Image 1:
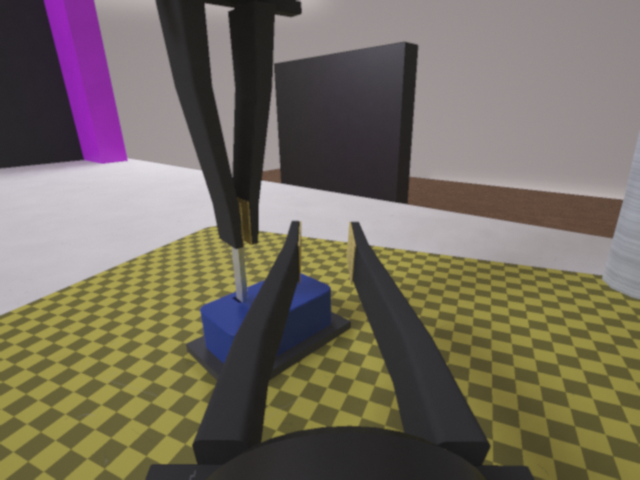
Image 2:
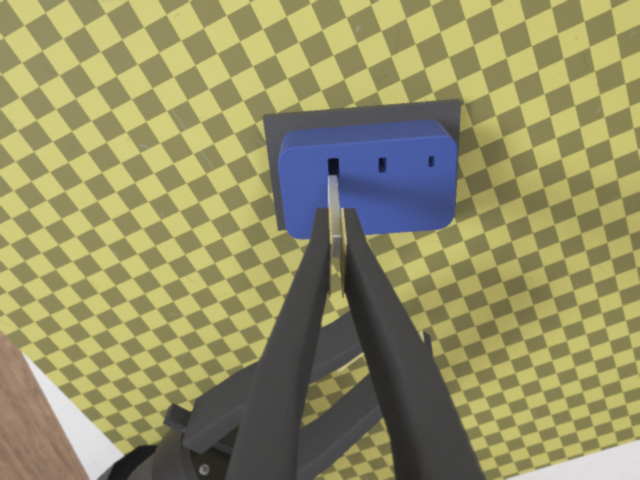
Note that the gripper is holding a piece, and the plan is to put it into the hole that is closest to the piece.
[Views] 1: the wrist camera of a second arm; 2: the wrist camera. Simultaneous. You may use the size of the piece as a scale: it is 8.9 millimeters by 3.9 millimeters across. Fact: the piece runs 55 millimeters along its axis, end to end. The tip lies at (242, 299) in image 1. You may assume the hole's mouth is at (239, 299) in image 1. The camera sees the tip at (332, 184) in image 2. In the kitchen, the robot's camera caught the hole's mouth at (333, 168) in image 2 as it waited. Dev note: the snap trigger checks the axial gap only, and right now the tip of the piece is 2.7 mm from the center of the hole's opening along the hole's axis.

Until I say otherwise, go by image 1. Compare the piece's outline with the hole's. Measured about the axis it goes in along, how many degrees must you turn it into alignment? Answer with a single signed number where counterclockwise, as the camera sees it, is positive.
+6 degrees
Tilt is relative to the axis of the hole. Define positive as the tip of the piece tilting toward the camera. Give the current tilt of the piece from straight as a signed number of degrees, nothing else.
-2
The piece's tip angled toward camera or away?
away
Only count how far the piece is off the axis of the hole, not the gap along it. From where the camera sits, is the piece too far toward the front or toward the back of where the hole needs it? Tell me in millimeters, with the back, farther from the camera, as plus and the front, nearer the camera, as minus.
-5.9 mm
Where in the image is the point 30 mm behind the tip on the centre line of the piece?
(238, 256)
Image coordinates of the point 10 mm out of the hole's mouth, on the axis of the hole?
(237, 285)
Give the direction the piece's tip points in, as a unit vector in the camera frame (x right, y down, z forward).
[0.00, 0.93, 0.38]
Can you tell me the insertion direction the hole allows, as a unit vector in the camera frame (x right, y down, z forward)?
[0.03, 0.94, 0.35]
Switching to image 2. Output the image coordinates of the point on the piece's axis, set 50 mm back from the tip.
(336, 240)
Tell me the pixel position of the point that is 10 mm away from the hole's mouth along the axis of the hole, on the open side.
(334, 176)
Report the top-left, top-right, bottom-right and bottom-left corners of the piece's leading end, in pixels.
(329, 175), (336, 175), (335, 192), (328, 192)
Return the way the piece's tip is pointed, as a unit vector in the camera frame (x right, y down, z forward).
[0.00, -0.50, 0.86]
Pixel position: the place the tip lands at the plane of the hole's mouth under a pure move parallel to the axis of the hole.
(332, 182)
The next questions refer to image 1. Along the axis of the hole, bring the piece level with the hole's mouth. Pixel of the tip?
(242, 303)
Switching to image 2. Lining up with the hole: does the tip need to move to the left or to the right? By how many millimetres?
right, 1.2 mm
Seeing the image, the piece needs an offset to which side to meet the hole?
The right
